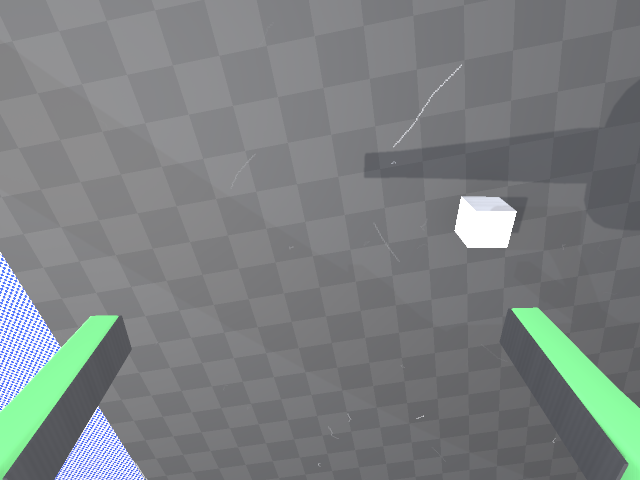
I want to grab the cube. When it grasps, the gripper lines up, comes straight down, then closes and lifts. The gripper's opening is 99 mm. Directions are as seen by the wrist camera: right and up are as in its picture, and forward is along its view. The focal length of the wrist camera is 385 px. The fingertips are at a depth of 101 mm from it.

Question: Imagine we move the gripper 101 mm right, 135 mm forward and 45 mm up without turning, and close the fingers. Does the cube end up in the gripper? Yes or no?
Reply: Yes
